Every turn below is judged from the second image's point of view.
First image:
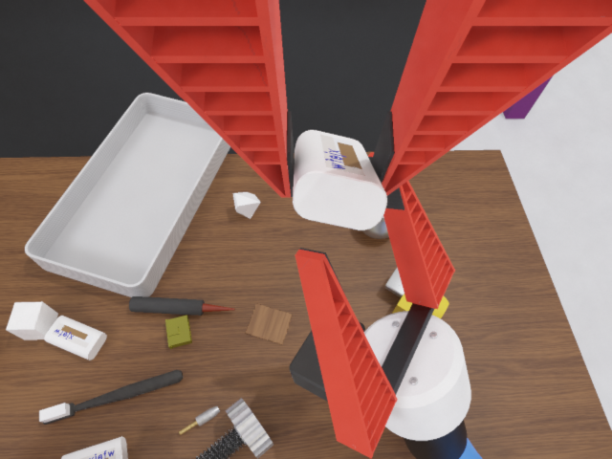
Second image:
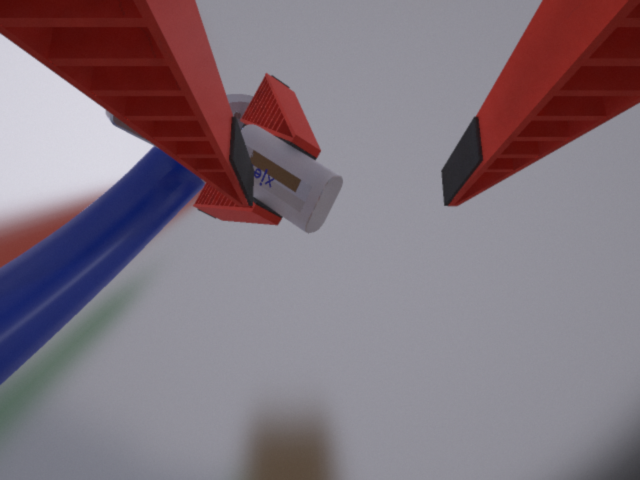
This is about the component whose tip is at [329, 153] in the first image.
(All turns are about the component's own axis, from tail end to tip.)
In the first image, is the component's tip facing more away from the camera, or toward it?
Away
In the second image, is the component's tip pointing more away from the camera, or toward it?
Toward
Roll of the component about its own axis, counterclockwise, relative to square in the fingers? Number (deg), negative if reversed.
13
